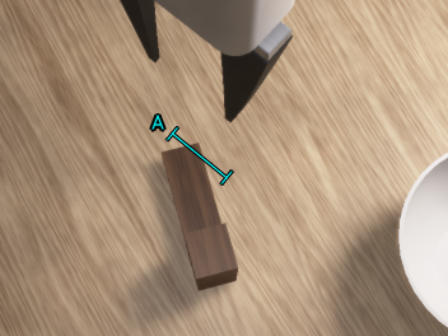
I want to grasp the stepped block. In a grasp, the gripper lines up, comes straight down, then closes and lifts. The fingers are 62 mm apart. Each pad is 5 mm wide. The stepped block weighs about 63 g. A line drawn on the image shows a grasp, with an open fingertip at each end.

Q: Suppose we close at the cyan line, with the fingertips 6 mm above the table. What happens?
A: It slips out as the fingers close.
